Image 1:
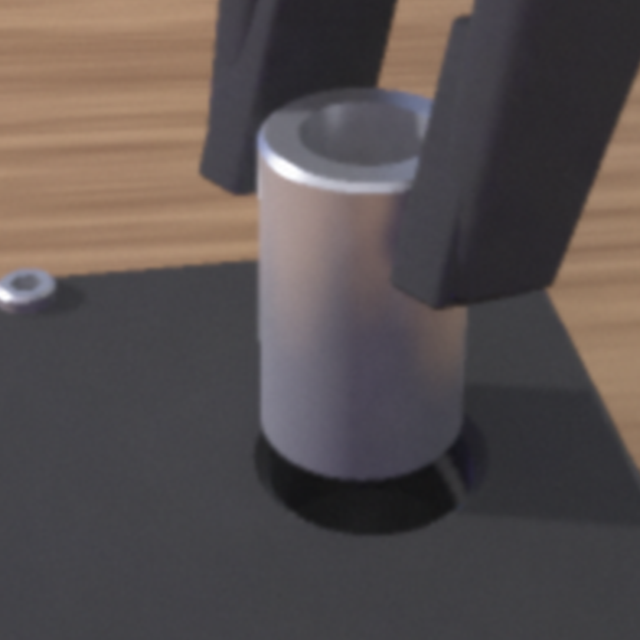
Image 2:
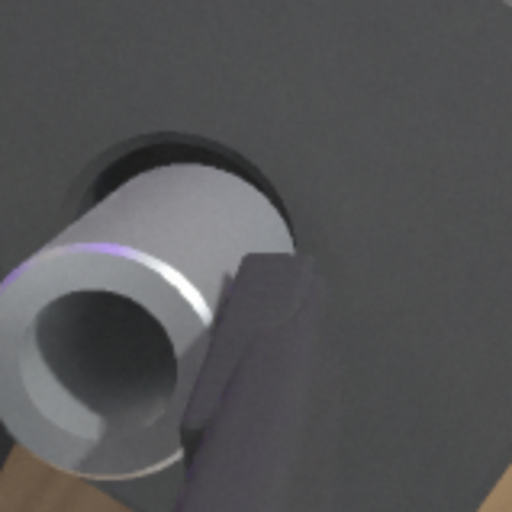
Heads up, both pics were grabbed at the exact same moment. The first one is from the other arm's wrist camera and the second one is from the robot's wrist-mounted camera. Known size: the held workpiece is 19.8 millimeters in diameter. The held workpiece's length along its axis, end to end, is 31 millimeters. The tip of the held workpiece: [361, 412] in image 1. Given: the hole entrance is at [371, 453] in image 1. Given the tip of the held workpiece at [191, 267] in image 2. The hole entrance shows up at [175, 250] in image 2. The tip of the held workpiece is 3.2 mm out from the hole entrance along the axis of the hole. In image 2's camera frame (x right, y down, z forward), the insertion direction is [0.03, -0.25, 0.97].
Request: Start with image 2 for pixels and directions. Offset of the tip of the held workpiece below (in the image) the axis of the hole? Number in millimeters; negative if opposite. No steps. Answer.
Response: 1

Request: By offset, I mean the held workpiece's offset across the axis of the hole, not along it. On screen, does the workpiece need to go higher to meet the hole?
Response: Yes

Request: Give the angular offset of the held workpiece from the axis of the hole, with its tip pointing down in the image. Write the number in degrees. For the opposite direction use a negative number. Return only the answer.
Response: 0
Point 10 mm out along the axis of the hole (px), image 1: [373, 368]
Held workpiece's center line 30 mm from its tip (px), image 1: [366, 142]
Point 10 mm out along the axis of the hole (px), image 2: [148, 276]
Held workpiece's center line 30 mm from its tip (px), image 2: [102, 361]
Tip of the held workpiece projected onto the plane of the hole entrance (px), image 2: [199, 258]
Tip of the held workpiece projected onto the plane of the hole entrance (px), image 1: [361, 438]
